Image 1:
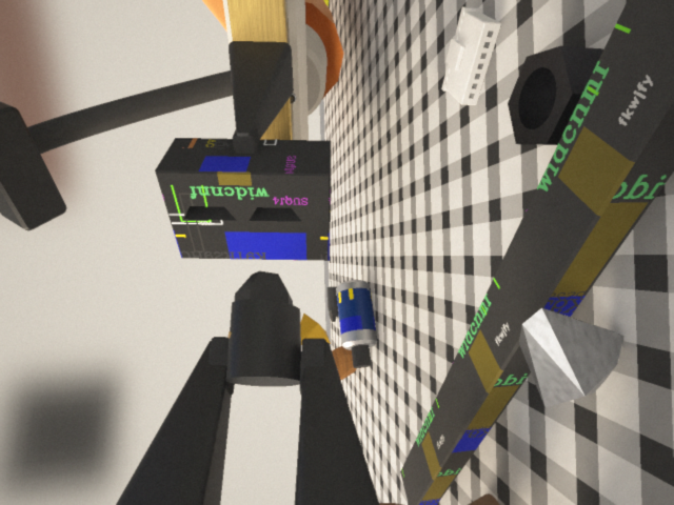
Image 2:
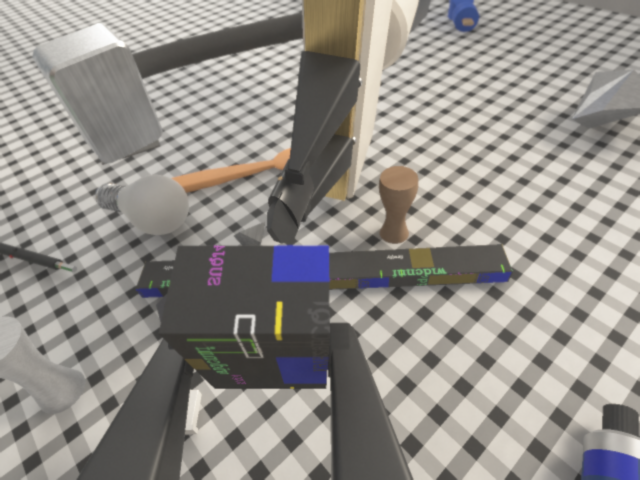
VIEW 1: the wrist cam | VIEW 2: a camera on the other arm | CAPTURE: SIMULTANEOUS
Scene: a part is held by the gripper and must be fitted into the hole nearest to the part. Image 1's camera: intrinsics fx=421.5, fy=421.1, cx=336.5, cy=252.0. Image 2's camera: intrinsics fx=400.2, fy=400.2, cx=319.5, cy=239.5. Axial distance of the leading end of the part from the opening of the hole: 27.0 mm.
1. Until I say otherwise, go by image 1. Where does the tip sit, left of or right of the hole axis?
Right
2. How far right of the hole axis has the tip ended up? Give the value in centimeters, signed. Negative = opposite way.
0.12
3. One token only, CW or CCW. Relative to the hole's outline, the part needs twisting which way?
CCW
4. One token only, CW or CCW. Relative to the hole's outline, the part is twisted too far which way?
CW
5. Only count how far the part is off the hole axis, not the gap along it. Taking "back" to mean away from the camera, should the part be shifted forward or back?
forward
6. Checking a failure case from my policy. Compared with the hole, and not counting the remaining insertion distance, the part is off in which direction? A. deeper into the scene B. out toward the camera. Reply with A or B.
A
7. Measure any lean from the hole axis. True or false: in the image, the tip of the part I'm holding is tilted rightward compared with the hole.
False
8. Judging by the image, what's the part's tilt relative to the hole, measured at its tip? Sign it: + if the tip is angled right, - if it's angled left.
-8°
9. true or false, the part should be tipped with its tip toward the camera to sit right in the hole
false
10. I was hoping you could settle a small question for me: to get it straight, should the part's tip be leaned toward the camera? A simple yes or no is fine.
No
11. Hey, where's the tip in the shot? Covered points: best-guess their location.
(267, 274)
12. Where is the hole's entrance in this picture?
(274, 214)
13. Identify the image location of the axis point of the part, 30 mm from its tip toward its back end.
(265, 373)
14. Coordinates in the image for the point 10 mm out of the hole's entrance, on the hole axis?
(271, 232)
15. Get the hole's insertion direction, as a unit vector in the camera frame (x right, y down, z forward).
[0.00, -0.67, 0.75]
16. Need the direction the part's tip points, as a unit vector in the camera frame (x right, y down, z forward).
[-0.06, -0.85, 0.53]
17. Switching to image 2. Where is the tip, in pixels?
(273, 236)
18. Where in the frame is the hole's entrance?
(260, 303)
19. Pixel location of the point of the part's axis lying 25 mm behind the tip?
(294, 189)
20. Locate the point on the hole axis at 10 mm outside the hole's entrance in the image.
(263, 276)
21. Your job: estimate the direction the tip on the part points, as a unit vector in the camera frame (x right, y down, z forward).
[-0.28, 0.77, -0.57]
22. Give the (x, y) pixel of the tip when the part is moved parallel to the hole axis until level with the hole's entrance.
(268, 303)
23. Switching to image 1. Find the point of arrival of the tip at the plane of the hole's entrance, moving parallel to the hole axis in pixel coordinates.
(277, 220)
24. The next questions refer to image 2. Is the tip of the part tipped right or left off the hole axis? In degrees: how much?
Left, 17 deg
